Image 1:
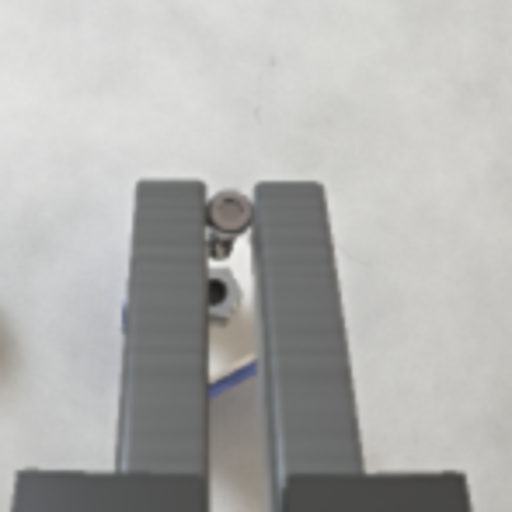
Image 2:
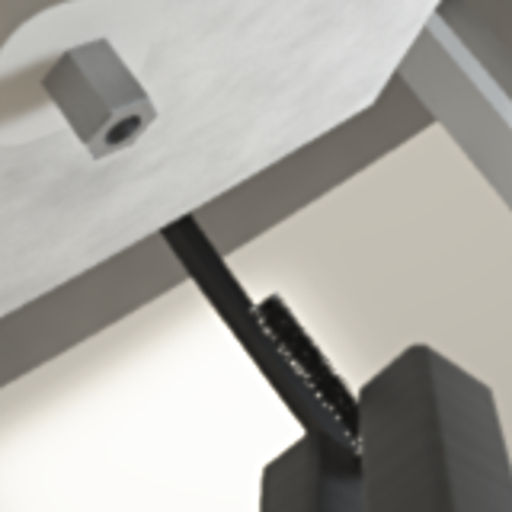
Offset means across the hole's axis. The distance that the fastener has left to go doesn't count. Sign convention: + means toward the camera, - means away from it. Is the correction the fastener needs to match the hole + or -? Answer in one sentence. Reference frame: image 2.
The correction is +.

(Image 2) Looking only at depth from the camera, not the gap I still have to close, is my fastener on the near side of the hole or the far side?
It's on the far side.

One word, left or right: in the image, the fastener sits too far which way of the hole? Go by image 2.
right

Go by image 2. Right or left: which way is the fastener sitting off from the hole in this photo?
right

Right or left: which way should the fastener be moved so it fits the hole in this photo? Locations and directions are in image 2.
left
